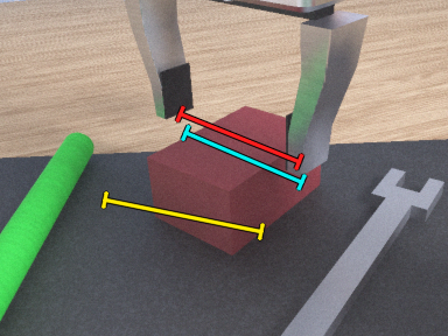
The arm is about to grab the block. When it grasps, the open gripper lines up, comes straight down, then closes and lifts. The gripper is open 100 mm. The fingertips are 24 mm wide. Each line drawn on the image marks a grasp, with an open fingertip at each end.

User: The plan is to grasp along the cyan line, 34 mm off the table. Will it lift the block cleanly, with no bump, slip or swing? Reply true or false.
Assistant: true
